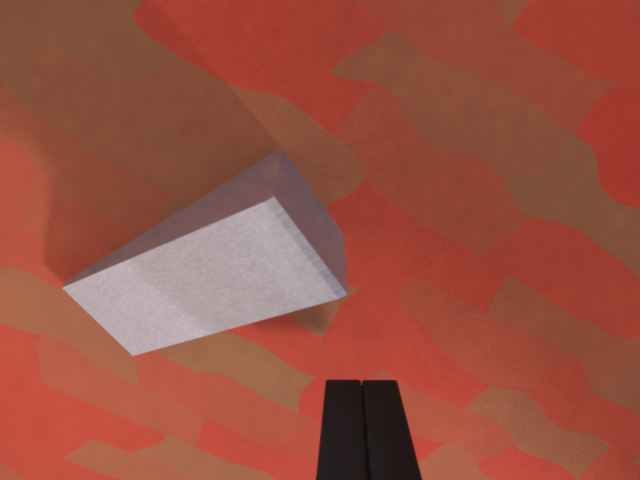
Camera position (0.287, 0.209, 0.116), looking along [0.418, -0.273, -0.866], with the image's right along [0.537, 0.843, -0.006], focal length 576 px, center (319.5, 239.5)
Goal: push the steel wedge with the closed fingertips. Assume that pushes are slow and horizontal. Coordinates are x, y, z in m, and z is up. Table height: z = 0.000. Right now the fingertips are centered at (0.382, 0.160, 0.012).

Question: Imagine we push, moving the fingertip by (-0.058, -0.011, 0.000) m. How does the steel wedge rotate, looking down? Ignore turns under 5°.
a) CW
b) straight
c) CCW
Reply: a
